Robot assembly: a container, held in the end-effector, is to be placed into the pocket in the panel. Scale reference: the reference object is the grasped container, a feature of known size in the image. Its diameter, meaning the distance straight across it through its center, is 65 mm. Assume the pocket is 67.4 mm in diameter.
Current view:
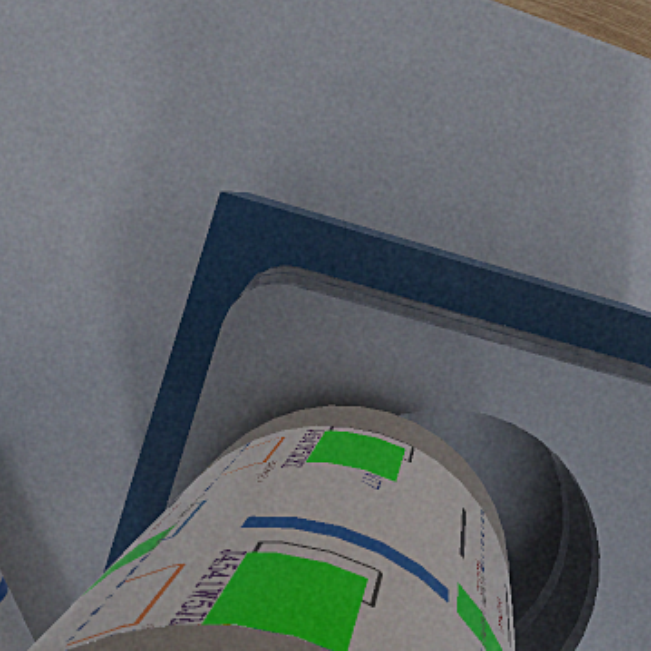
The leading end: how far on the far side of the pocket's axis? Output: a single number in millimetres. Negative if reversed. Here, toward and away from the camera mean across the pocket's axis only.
-8
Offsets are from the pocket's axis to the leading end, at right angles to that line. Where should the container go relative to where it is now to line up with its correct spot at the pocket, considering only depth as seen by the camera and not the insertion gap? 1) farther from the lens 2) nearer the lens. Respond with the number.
1
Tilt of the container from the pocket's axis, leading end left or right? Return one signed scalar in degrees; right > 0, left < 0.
9
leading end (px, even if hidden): (341, 569)
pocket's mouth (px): (440, 573)
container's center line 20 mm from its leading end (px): (326, 610)
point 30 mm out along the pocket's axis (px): (459, 634)
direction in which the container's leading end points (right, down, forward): [-0.02, -0.02, 1.00]
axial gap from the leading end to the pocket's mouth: 6 mm
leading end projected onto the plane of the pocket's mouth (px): (341, 557)
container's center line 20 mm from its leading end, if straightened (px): (343, 609)
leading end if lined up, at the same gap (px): (443, 584)
